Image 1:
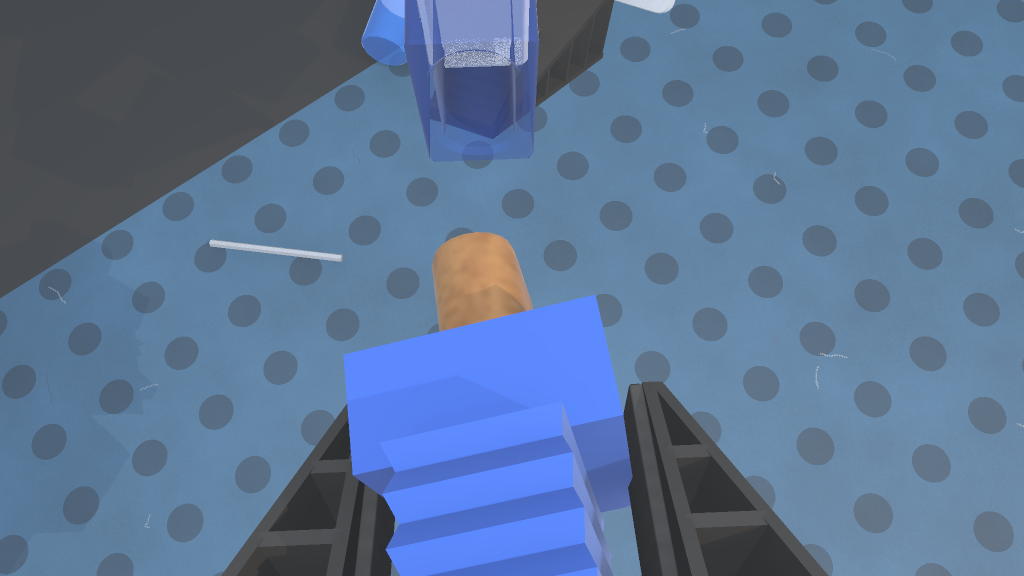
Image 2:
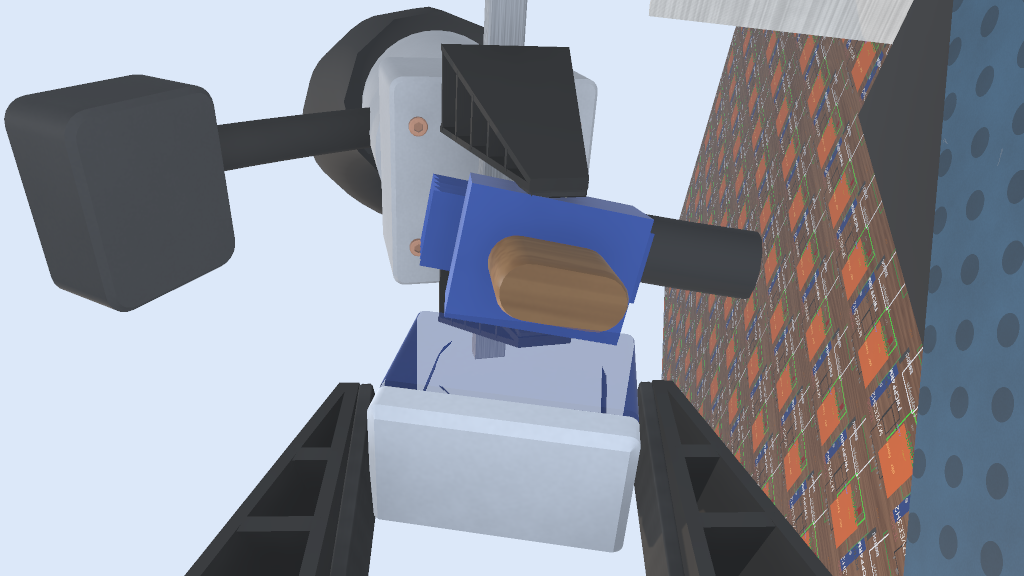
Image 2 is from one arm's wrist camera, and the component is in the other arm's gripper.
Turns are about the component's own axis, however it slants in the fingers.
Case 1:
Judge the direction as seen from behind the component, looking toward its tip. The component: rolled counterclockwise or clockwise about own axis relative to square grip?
counterclockwise
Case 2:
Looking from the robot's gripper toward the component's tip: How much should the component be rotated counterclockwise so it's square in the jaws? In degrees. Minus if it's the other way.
-10
